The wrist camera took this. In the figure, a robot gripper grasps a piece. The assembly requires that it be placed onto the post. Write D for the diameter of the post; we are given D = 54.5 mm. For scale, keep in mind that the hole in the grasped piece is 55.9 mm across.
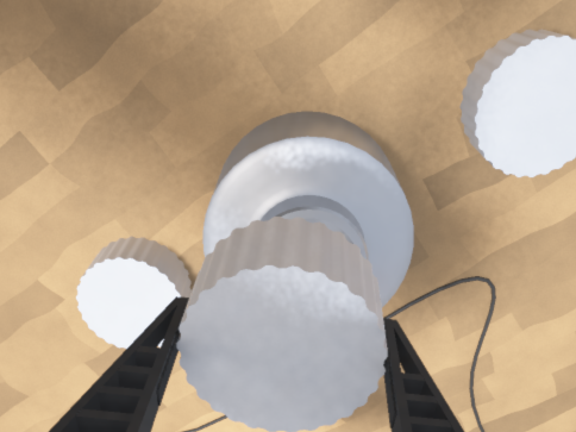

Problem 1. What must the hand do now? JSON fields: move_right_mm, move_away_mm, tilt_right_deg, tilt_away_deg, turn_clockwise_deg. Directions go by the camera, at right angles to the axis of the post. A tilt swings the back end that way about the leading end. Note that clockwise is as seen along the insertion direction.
{"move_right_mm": 8.2, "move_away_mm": 21.8, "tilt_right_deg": 2, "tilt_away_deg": -4, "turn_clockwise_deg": 0}
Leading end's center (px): [287, 303]
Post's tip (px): [308, 266]
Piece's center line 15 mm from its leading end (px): [284, 330]
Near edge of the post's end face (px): [309, 209]
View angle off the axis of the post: 25 deg
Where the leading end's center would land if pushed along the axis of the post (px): [290, 219]
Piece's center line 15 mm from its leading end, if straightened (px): [286, 327]
